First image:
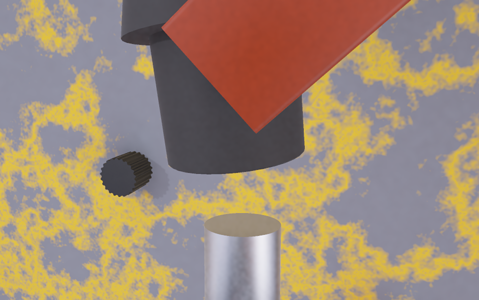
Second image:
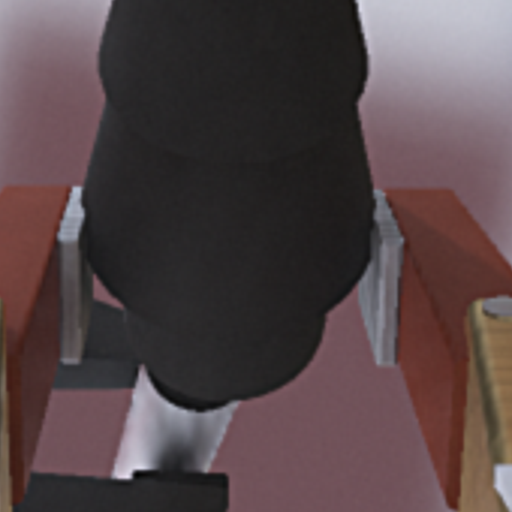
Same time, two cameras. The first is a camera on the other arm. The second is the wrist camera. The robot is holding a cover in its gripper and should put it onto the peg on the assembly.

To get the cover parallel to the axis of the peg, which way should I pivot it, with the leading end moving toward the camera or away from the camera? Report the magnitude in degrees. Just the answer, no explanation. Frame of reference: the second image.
Away, 3 degrees
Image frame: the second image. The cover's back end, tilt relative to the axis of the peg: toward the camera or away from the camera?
Away
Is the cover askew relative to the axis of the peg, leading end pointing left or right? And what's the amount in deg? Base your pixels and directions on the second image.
Right, 9 degrees
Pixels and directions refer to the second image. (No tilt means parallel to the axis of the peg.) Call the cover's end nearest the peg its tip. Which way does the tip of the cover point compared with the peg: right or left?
Right
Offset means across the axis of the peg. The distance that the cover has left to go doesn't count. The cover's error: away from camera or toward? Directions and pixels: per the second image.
Away from the camera.
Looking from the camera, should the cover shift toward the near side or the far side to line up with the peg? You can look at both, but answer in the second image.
Near side
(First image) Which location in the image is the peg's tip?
[242, 223]
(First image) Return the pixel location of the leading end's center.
[236, 153]
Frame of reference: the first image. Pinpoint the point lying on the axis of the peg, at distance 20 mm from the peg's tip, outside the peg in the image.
[243, 118]
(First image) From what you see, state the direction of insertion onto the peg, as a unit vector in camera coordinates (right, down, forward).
[0.00, 1.00, 0.09]
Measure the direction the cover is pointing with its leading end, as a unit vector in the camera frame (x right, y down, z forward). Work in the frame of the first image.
[0.10, 0.97, 0.22]
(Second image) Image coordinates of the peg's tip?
[197, 361]
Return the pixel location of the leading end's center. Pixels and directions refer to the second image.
[224, 312]
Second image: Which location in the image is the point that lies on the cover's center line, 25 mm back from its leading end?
[228, 198]
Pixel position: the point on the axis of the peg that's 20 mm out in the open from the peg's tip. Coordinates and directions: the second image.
[219, 297]
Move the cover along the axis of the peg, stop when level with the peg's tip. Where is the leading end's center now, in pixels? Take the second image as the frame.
[209, 353]
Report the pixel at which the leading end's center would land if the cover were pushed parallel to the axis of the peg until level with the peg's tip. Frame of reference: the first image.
[236, 220]
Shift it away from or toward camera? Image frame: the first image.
Toward
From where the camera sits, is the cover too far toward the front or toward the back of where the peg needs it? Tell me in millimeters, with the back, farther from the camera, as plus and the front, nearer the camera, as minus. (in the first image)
+1.7 mm
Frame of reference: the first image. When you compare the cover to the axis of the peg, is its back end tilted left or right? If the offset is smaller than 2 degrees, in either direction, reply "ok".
Left
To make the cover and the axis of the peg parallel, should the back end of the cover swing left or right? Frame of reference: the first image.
Right
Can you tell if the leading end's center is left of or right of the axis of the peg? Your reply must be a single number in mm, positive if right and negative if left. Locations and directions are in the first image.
-1.3
